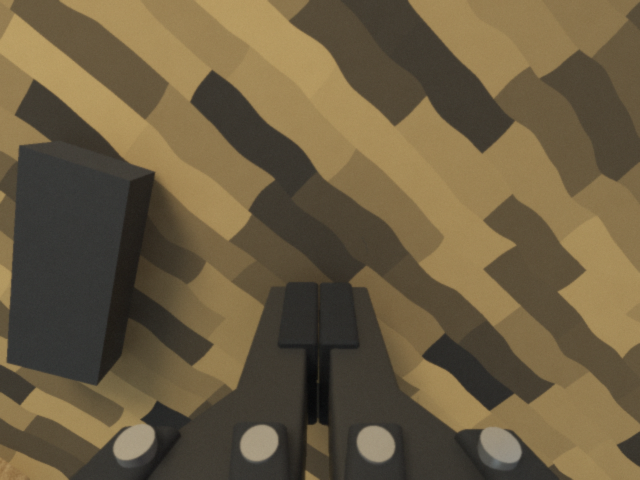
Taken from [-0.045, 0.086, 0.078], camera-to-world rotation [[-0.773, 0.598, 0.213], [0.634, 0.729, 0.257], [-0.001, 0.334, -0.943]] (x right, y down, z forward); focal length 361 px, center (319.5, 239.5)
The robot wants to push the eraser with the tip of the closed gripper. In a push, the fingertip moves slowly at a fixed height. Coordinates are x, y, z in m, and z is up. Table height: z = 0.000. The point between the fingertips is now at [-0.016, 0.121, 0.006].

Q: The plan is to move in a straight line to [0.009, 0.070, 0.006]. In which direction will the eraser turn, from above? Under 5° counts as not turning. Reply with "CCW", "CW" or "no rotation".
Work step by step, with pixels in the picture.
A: The push goes from [318, 321] to [73, 224].
In the picture, it goes mostly left.
The center of mass is at [79, 269].
The push's line passes above the center of mass.
Pushing left, above the center of mass, turns it counterclockwise.
Answer: CCW
